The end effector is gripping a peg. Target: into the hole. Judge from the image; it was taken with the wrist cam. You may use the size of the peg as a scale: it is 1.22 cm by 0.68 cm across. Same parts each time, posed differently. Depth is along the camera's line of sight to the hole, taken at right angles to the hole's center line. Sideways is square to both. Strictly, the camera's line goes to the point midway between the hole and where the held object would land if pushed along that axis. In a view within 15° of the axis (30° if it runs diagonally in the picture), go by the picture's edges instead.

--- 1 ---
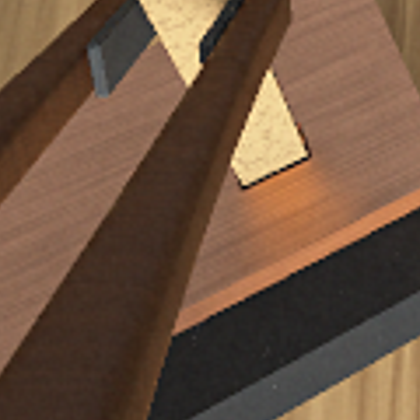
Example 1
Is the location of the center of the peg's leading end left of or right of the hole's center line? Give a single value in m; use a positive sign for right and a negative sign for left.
0.000
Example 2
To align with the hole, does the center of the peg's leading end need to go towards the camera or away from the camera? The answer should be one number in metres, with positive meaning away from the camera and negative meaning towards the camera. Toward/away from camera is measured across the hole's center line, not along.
0.000
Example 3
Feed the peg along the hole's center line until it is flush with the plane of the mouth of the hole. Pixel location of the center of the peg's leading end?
(271, 155)

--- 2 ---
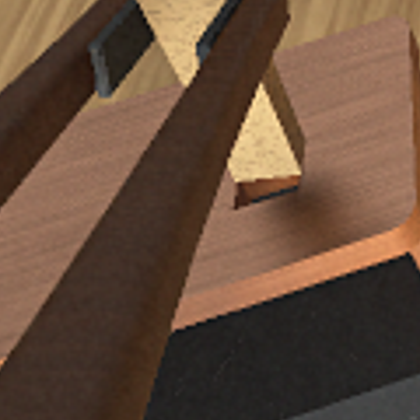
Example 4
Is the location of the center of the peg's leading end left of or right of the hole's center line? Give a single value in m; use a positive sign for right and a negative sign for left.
0.003
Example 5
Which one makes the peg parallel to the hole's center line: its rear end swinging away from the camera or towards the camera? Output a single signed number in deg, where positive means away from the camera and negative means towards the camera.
16
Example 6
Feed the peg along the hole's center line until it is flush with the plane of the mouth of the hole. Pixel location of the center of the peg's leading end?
(282, 177)

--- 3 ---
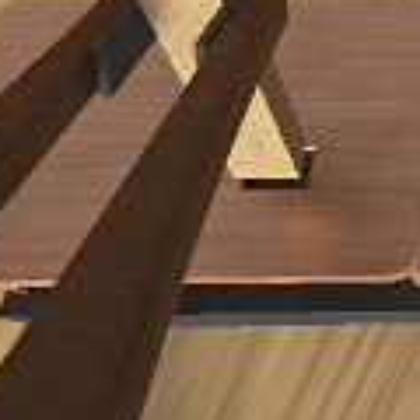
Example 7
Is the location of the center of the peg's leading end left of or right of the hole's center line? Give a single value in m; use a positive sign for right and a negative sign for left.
0.002
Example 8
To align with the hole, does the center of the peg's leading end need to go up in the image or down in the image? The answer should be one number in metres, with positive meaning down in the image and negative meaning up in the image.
-0.001
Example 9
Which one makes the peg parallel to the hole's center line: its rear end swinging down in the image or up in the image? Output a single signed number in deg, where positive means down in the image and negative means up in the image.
13
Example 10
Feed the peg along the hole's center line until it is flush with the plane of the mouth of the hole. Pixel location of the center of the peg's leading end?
(285, 174)

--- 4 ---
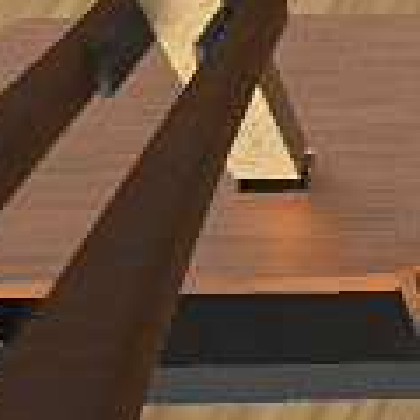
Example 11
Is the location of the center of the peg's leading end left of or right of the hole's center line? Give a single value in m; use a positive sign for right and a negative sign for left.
0.000
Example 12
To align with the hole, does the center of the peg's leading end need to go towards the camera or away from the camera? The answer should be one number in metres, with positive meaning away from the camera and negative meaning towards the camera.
0.000
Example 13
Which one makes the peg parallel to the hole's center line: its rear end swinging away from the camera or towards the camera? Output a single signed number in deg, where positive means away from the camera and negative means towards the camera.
0
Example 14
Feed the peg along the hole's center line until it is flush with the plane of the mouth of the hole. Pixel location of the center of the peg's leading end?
(276, 171)

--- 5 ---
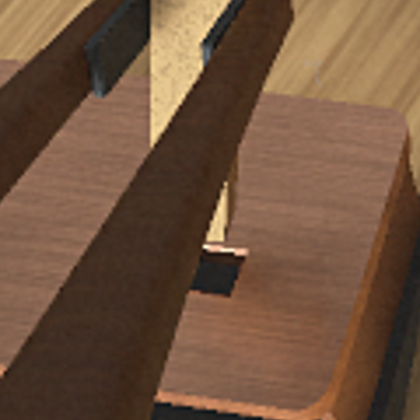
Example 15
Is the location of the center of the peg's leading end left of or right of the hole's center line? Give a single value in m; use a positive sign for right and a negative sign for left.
0.001
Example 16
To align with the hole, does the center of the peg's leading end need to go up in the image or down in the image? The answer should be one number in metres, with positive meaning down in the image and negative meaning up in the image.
0.003
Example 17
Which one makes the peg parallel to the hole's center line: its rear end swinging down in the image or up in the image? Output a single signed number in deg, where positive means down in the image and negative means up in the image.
16
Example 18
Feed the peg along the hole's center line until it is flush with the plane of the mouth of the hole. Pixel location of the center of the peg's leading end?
(212, 249)

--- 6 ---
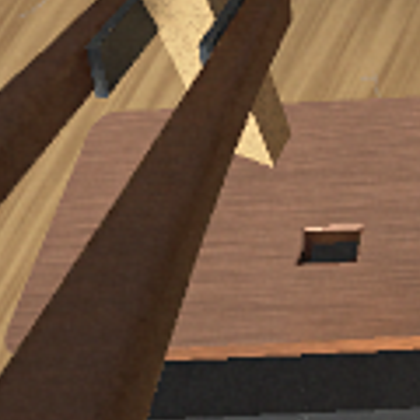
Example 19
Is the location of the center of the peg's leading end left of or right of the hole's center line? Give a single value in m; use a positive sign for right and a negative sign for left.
-0.002
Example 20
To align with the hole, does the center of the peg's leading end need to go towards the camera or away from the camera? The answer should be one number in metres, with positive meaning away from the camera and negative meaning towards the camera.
-0.004
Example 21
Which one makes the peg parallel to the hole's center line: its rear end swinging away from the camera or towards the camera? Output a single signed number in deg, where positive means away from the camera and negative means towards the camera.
10
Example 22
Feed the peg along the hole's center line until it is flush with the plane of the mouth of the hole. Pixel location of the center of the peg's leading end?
(314, 237)

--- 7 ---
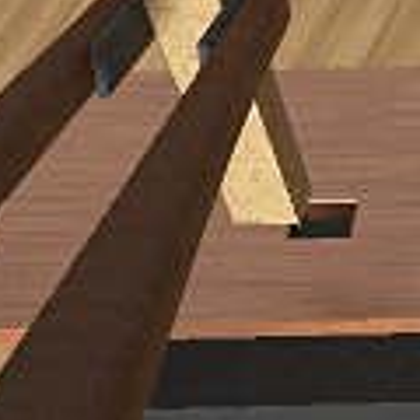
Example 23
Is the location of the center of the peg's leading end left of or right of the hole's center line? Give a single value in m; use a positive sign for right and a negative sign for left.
-0.007
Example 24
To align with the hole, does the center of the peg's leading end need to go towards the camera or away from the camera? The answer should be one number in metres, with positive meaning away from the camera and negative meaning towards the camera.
0.007
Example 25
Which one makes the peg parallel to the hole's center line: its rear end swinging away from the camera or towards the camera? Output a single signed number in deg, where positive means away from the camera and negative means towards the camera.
-9
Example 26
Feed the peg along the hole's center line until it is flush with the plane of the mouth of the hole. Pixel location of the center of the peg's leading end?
(301, 264)

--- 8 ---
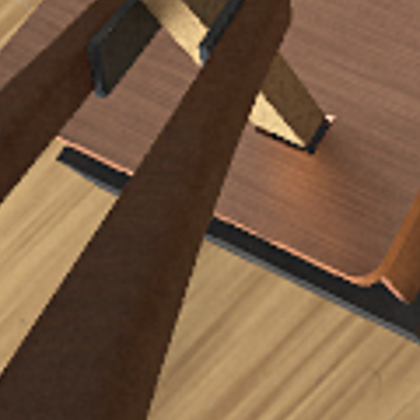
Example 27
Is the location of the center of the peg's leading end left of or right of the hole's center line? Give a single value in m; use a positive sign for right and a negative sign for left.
0.000
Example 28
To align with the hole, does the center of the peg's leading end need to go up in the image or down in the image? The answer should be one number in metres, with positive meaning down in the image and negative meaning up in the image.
0.000
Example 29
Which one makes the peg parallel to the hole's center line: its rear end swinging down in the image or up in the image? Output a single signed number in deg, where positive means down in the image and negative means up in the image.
0
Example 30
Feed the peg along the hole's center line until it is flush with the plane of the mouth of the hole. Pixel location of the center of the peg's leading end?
(294, 124)
